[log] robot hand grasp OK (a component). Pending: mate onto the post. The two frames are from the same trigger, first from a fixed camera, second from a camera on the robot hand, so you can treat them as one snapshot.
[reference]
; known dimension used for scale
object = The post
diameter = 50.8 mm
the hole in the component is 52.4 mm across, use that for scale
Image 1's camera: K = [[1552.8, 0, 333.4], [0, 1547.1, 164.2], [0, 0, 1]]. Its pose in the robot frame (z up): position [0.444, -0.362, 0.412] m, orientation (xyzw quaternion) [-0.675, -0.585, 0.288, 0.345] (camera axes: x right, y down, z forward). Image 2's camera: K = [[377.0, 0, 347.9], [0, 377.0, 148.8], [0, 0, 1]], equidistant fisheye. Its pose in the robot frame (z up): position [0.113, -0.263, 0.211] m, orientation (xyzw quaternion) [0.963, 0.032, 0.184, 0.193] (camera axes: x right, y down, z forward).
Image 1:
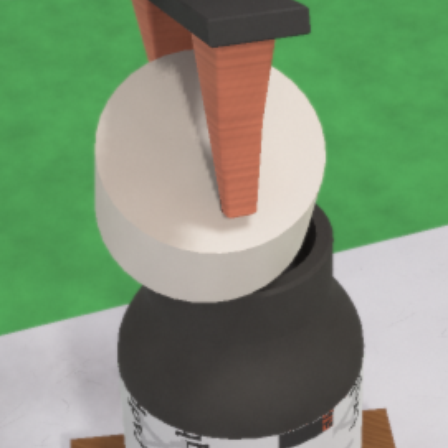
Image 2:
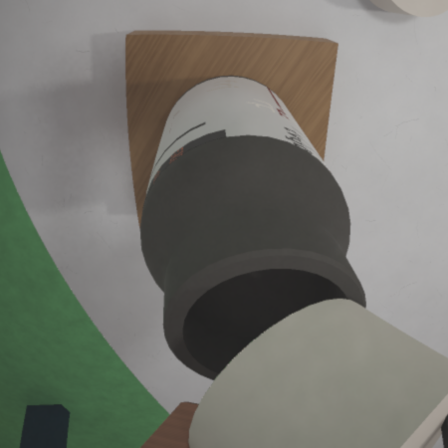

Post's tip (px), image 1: (237, 233)
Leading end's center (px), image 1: (203, 203)
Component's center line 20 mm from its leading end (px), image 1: (208, 169)
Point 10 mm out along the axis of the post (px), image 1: (237, 203)
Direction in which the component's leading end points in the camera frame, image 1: [-0.14, 0.44, 0.89]
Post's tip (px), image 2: (269, 332)
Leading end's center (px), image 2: (289, 393)
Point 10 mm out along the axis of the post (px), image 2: (278, 365)
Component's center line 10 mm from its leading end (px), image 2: (319, 419)
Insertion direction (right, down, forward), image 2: [-0.34, -0.38, 0.86]
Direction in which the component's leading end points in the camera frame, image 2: [-0.74, -0.28, 0.61]
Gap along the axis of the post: 0.0128 m
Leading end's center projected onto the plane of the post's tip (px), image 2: (277, 353)
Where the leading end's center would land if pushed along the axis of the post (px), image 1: (204, 241)

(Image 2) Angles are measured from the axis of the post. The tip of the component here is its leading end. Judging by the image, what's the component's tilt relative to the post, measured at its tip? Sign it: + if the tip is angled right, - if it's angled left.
-27.5°

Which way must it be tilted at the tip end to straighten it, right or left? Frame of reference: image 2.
right

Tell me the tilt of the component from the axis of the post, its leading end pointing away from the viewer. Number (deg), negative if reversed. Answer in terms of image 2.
-1.4

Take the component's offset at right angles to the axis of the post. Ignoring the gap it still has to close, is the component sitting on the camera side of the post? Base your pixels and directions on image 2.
No

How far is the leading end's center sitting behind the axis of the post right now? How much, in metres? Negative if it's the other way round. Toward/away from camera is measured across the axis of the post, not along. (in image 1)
-0.0028

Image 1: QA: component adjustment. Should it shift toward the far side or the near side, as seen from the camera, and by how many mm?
Far side, 2.8 mm
